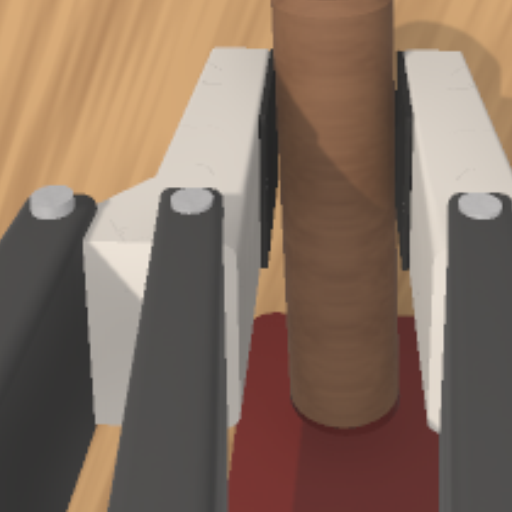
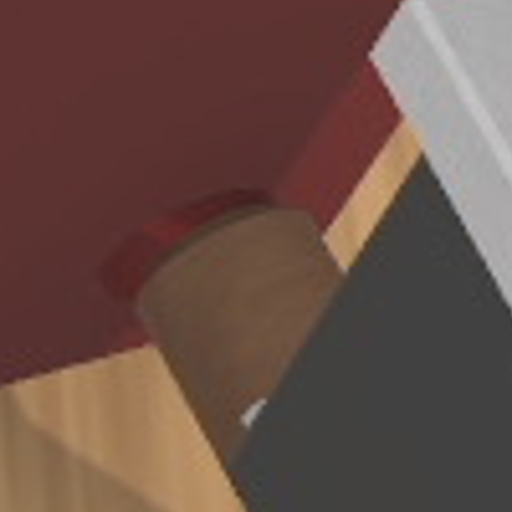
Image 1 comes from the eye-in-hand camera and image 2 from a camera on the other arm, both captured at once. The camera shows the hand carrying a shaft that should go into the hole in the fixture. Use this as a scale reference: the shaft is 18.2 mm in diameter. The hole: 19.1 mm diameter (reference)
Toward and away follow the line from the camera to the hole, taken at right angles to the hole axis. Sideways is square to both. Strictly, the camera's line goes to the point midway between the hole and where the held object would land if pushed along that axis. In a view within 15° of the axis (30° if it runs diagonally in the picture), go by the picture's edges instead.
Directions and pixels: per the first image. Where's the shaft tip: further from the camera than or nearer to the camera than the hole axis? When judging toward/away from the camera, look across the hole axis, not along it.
Nearer
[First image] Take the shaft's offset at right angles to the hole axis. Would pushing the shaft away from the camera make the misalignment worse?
No
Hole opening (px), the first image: (345, 394)
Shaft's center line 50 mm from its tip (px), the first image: (335, 126)
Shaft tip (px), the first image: (344, 396)
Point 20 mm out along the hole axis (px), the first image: (346, 294)
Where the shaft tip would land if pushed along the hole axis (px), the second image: (200, 223)
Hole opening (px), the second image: (186, 245)
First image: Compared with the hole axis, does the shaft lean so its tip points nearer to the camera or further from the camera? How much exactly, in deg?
Further, 0.2 deg
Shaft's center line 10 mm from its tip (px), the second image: (262, 335)
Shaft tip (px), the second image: (214, 249)
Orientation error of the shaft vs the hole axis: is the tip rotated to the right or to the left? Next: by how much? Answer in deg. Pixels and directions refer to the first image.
Right, 2.1 deg
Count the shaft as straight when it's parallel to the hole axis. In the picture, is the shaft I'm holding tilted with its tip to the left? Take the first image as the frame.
No
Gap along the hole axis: 3.0 mm
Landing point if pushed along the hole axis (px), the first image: (344, 411)
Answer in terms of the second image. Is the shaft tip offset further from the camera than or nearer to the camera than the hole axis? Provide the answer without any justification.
Nearer
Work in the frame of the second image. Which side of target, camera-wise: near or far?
Near.
